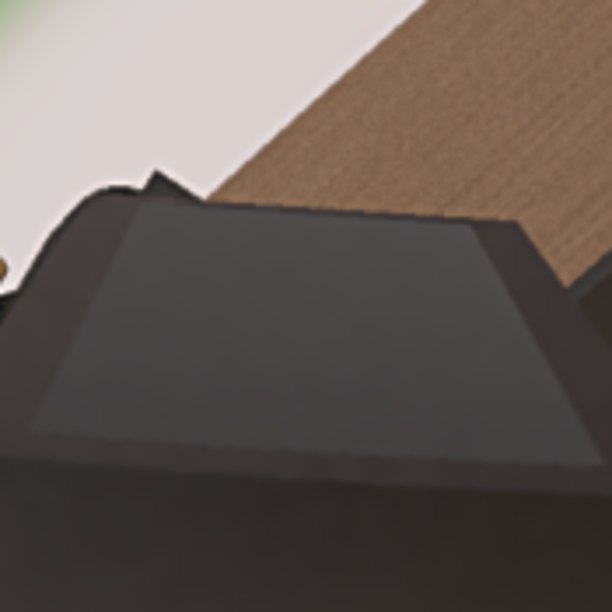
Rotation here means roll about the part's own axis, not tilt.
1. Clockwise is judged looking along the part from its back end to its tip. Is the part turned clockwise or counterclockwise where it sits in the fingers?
Clockwise

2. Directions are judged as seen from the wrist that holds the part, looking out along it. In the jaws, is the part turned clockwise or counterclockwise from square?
Clockwise

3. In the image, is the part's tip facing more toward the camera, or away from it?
Away

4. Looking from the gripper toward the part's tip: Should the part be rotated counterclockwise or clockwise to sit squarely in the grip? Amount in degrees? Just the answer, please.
3° counterclockwise

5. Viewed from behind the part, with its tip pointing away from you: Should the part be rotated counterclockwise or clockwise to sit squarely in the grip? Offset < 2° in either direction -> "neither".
Counterclockwise
